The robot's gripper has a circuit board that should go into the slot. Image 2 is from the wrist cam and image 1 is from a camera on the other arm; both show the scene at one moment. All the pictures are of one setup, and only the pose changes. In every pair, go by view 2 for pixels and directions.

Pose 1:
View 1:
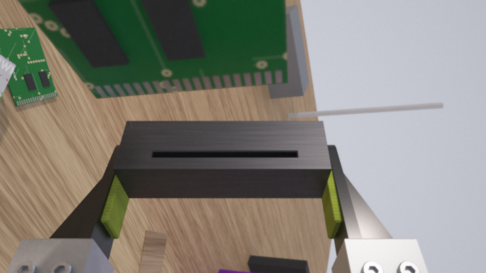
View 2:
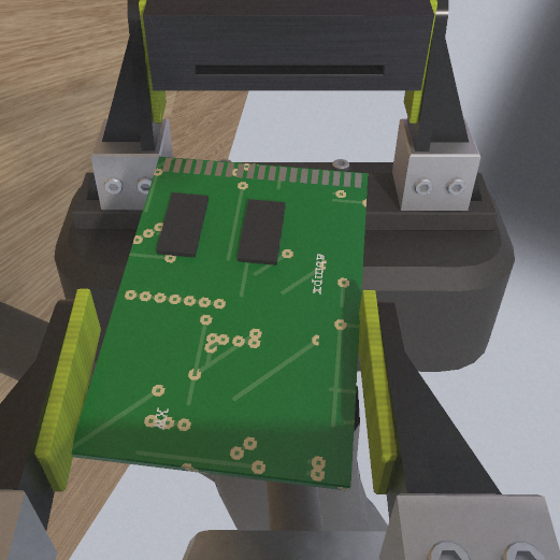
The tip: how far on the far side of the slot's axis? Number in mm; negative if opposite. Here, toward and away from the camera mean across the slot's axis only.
4.0

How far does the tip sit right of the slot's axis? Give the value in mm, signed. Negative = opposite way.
-5.4

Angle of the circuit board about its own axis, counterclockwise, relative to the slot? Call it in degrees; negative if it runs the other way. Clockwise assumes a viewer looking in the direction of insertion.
0

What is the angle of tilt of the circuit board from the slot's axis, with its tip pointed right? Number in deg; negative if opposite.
7

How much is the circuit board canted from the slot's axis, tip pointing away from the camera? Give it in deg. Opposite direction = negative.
-8

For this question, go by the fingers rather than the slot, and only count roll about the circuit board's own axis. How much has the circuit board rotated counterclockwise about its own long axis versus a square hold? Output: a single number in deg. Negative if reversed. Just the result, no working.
0

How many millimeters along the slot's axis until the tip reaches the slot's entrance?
28.1 mm

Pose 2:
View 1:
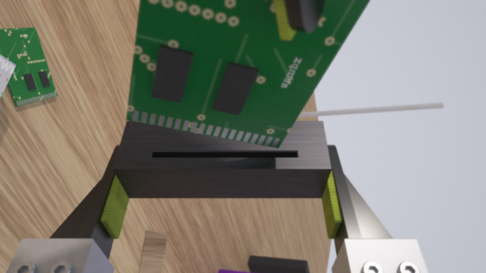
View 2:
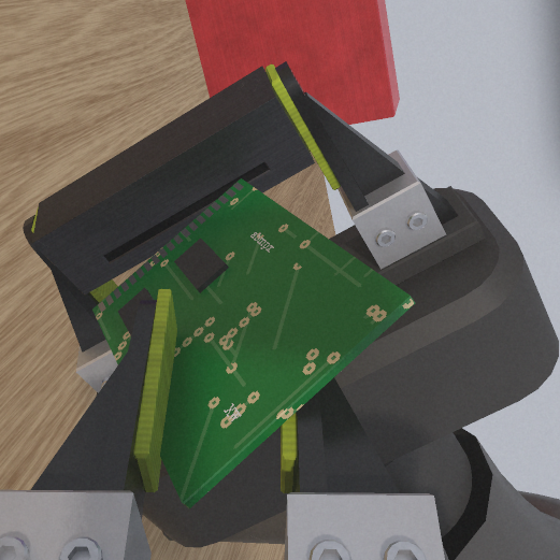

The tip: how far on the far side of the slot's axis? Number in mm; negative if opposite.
1.6

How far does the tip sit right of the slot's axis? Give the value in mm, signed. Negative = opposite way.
-3.8

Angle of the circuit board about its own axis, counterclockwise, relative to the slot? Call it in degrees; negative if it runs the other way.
3

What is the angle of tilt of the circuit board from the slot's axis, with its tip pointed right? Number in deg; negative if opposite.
-15

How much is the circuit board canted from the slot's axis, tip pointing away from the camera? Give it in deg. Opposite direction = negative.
13

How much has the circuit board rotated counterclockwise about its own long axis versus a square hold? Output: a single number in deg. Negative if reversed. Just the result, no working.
36

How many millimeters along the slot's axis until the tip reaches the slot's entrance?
8.4 mm

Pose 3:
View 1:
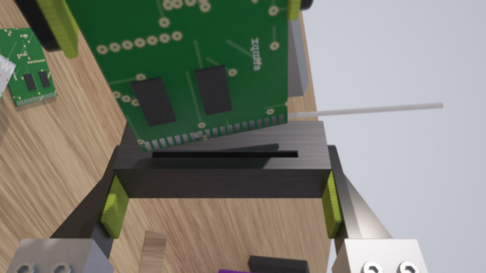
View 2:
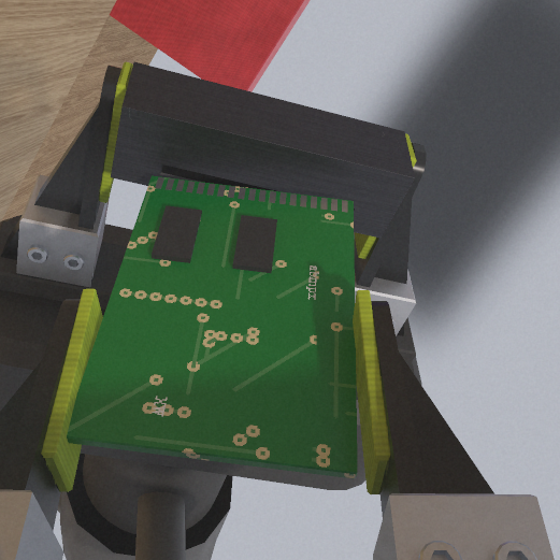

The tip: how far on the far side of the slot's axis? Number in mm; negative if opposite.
-3.6

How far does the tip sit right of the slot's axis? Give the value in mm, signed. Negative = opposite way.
-1.4

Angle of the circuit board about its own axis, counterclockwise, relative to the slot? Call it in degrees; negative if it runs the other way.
11

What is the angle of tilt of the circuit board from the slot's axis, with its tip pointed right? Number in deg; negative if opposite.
4

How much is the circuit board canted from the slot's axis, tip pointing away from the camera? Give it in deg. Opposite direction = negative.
3

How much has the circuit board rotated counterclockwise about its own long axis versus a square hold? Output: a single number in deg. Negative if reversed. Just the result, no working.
-5

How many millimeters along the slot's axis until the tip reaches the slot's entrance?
4.1 mm
